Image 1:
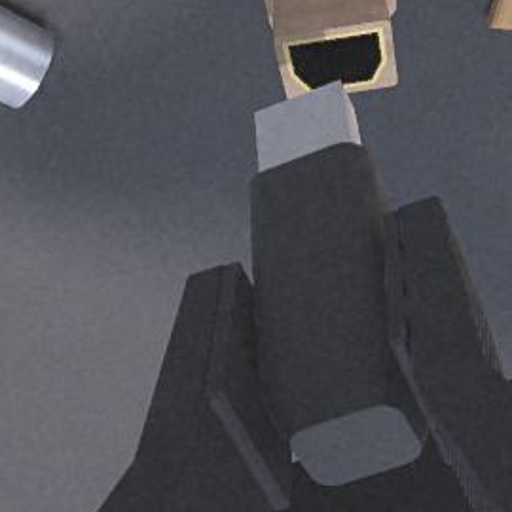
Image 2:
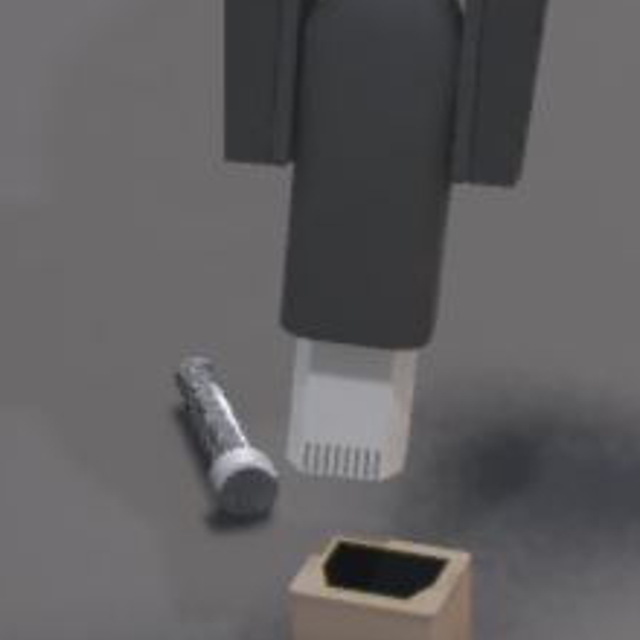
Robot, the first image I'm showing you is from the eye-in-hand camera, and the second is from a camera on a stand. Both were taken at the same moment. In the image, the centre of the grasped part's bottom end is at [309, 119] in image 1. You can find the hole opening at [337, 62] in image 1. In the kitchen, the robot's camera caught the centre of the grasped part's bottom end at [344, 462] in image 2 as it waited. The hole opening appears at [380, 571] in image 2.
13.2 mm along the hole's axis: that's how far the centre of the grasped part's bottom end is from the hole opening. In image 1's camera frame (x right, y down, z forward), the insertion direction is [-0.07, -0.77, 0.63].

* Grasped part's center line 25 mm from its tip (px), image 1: [325, 231]
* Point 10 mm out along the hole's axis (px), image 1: [342, 107]
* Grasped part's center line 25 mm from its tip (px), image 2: [364, 264]
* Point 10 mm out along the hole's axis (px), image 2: [380, 500]
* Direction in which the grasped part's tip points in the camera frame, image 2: [-0.14, 0.94, 0.32]
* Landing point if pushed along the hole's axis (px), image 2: [346, 556]
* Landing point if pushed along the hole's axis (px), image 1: [303, 58]
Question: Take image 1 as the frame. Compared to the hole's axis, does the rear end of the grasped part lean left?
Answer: No
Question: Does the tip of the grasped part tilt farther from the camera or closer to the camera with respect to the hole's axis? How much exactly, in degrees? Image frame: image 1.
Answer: 10° farther
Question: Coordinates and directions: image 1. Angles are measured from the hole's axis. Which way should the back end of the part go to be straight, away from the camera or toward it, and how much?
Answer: Away from the camera, 10 degrees.
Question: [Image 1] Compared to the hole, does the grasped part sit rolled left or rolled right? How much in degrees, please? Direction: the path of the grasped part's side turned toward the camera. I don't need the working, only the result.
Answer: 13° left
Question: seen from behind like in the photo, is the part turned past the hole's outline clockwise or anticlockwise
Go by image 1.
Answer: anticlockwise
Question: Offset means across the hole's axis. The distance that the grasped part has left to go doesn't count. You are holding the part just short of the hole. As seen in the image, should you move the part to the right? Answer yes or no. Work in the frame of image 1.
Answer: Yes
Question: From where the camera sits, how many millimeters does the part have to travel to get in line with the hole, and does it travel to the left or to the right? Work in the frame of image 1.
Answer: 5.2 mm, to the right
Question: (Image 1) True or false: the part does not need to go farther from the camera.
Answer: False
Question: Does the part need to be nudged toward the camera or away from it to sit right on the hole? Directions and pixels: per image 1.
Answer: Away from it
